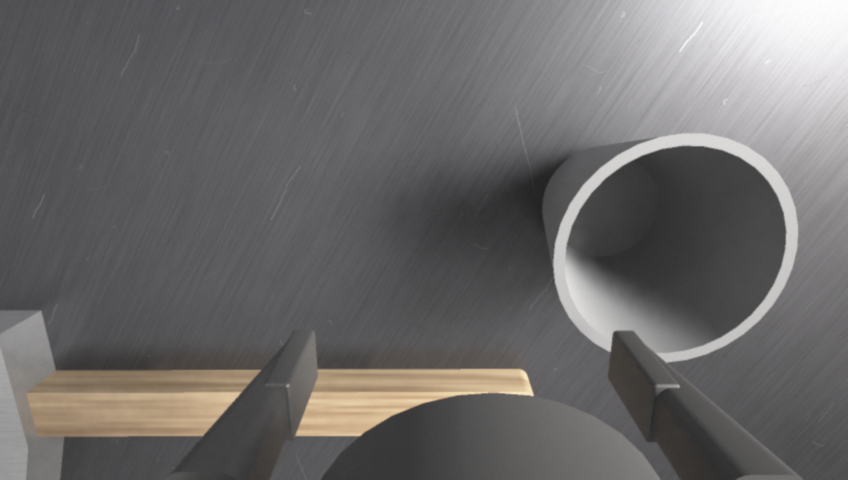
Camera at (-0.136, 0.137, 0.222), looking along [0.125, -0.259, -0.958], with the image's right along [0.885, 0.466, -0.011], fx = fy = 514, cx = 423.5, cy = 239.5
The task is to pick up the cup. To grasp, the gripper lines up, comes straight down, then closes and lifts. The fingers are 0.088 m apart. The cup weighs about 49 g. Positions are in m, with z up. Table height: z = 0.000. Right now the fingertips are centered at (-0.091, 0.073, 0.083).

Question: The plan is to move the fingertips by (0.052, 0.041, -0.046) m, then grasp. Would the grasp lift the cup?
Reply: Yes.
